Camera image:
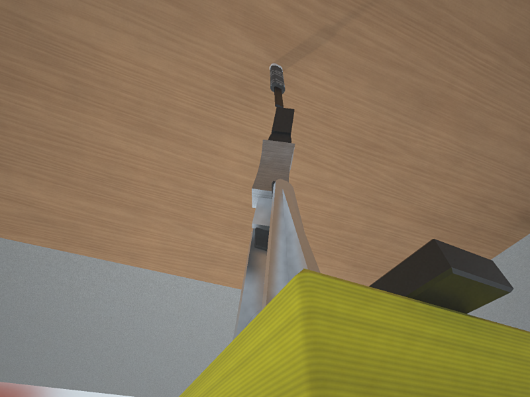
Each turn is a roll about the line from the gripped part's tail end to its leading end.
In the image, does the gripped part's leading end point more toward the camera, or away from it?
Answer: Away

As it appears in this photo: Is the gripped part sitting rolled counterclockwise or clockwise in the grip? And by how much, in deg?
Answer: 22° counterclockwise

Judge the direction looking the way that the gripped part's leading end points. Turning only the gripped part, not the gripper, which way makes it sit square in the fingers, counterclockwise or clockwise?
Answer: Clockwise

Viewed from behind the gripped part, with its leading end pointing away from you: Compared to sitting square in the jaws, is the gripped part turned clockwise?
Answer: No
